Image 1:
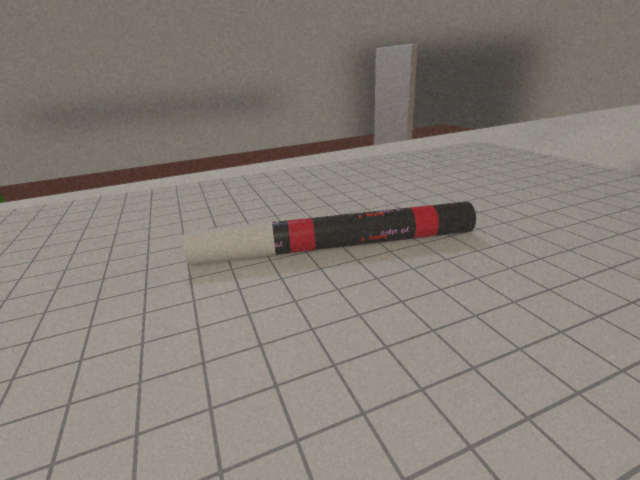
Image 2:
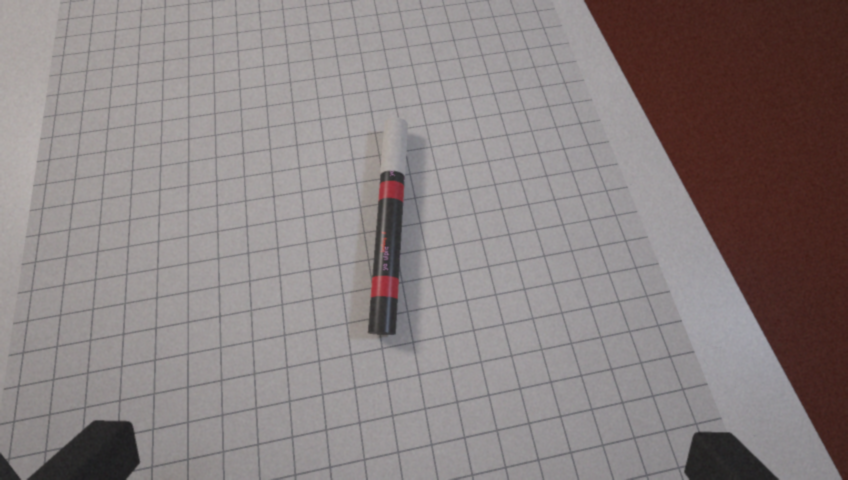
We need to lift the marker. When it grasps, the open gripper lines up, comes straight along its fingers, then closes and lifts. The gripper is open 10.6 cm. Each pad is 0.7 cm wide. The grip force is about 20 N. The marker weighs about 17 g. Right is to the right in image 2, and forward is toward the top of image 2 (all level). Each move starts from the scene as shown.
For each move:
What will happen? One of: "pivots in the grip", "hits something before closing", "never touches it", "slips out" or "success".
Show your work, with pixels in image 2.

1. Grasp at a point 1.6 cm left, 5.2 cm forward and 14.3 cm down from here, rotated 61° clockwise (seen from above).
Open fingertips: (350, 231) and (432, 394)
Their height above the table: 0.9 cm
Way in: clear.
The fingers overlap it by 1.1 cm from their tips.
They meet a corner or a slope.
That's too steep for friction to hold.
Answer: slips out

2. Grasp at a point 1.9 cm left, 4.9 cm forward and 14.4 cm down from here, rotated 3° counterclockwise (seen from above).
Open fingertips: (289, 315) and (474, 311)
Their height above the table: 0.8 cm
Way in: clear.
The fingers overlap it by 1.2 cm from their tips.
Width at the pads: 1.5 cm
Once gripped, the pads press on it about 5° from head-on.
Weight: about 17 g
Center of mass: (389, 218)
The pads can hold that.
Answer: success

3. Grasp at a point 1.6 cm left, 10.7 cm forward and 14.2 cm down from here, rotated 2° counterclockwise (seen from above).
Open fingertips: (304, 219) and (475, 218)
Their height above the table: 1.0 cm
Way in: clear.
The fingers overlap it by 1.0 cm from their tips.
Width at the pads: 1.5 cm
Once gripped, the pads press on it about 5° from head-on.
Weight: about 17 g
Center of mass: (389, 218)
The pads can hold that.
Answer: success

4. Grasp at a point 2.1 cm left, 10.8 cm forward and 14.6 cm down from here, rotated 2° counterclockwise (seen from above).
Open fingertips: (298, 219) and (467, 218)
Their height above the table: 0.7 cm
Way in: clear.
The fingers overlap it by 1.3 cm from their tips.
Width at the pads: 1.5 cm
Once gripped, the pads press on it head-on.
Weight: about 17 g
Center of mass: (389, 218)
The pads can hold that.
Answer: success

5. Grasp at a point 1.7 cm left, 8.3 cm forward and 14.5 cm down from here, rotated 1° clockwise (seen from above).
Open fingertips: (300, 253) and (475, 260)
Their height above the table: 0.7 cm
Way in: clear.
The fingers overlap it by 1.4 cm from their tips.
Width at the pads: 1.5 cm
Once gripped, the pads press on it head-on.
Weight: about 17 g
Center of mass: (389, 218)
The pads can hold that.
Answer: success

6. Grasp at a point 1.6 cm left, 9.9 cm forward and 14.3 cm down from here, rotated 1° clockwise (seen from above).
Open fingertips: (303, 228) and (476, 235)
Their height above the table: 0.9 cm
Way in: clear.
The fingers overlap it by 1.1 cm from their tips.
Width at the pads: 1.5 cm
Once gripped, the pads press on it head-on.
Weight: about 17 g
Center of mass: (389, 218)
The pads can hold that.
Answer: success
